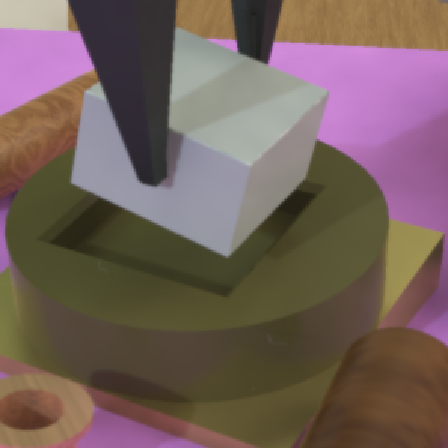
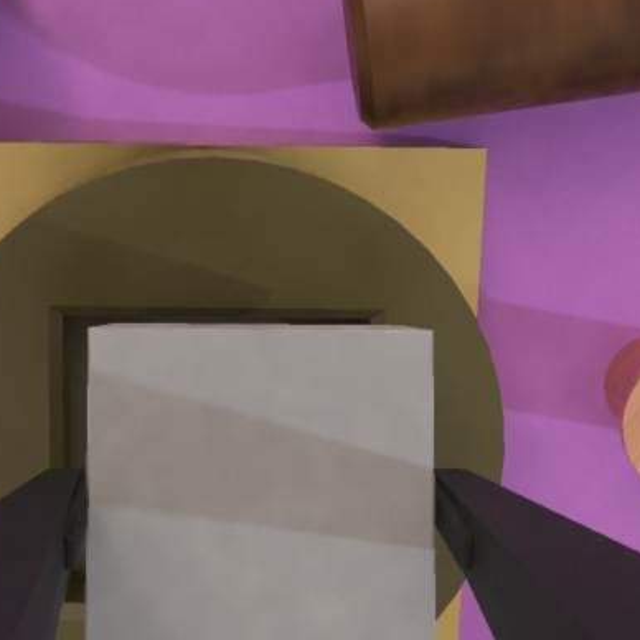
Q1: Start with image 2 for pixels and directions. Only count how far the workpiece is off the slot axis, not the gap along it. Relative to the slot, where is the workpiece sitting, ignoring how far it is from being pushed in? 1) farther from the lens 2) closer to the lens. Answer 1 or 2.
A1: 2
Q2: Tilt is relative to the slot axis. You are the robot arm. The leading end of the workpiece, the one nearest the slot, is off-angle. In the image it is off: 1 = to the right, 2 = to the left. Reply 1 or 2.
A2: 1
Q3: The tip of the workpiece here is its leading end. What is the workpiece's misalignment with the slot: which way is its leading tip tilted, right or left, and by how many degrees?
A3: Right, 2 degrees
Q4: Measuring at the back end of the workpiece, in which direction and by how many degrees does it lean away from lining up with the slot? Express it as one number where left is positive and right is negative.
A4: +2°
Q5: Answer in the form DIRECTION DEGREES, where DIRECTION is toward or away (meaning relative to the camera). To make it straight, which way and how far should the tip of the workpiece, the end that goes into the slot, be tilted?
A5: toward 12
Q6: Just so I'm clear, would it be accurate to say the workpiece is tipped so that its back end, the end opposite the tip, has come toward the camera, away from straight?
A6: Yes
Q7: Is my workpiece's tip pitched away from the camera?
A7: Yes.
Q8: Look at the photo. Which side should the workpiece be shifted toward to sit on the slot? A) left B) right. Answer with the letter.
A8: A
